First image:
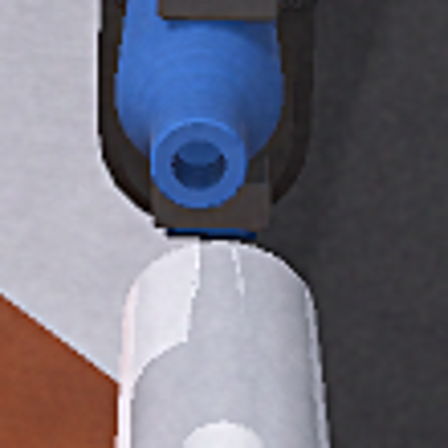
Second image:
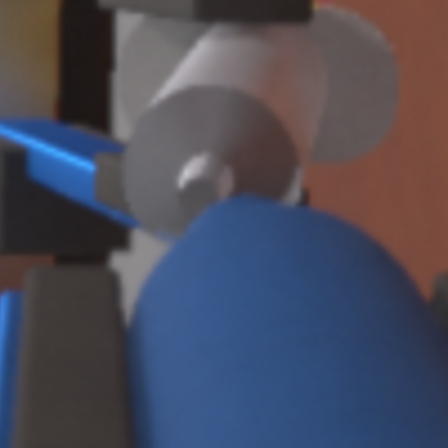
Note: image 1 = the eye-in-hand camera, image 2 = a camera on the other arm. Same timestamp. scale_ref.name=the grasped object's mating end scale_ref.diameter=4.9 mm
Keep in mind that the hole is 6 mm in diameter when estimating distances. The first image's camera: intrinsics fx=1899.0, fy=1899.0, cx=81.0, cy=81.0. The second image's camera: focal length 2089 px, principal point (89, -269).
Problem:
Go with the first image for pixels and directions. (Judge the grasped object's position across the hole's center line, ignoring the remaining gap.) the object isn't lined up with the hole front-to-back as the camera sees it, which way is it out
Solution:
forward, toward the camera
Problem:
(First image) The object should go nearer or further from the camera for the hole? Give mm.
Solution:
Further, 1.9 mm.
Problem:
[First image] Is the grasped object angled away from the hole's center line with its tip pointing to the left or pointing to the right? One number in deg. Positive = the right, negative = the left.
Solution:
0
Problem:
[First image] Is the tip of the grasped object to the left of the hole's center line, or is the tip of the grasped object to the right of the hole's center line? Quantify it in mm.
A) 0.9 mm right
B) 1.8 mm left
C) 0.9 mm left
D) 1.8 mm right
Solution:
D
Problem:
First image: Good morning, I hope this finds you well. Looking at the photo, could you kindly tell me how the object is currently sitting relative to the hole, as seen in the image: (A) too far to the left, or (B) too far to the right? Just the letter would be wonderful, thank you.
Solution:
B
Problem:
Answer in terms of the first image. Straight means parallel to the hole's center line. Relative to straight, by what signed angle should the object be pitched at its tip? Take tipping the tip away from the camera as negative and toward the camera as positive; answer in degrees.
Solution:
-10°
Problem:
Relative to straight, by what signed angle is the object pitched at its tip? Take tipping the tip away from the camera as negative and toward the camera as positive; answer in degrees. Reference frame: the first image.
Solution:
+10°
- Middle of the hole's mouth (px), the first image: (198, 165)
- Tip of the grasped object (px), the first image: (217, 256)
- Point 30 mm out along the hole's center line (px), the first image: (198, 273)
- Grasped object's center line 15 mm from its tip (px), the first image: (219, 348)
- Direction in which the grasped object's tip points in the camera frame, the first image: [0.05, -0.46, 0.89]
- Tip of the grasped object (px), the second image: (198, 197)
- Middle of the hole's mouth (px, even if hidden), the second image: (247, 264)
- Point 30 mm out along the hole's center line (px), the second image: (220, 179)
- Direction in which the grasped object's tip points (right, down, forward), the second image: [-0.16, -0.01, -0.99]
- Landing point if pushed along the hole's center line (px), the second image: (222, 286)
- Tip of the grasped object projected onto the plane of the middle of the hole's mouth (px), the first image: (215, 149)
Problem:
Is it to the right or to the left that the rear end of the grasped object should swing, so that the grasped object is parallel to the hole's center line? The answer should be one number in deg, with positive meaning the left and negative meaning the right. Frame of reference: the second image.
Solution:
9
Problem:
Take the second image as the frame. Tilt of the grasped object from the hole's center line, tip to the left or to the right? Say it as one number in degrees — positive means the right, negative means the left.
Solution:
-9
